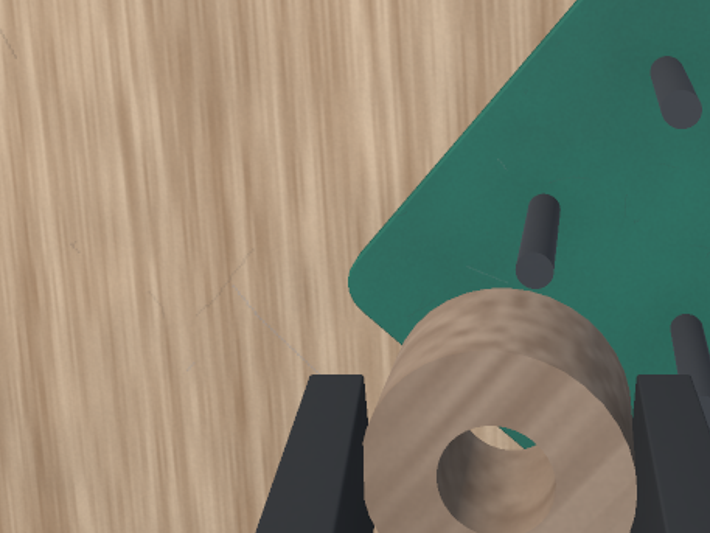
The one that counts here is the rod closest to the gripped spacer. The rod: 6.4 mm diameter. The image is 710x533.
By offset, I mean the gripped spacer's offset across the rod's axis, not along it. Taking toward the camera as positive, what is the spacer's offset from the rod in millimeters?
-1.0 mm
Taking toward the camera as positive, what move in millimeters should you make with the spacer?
1.0 mm
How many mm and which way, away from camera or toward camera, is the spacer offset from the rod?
1.0 mm away from the camera.
